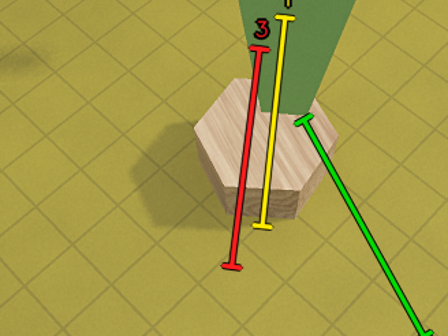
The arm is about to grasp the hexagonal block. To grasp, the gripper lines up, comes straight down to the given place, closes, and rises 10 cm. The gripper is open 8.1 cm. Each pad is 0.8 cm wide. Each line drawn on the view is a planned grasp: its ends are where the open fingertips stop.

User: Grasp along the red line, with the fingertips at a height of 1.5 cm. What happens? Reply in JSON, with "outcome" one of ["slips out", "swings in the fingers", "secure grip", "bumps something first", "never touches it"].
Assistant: {"outcome": "secure grip"}
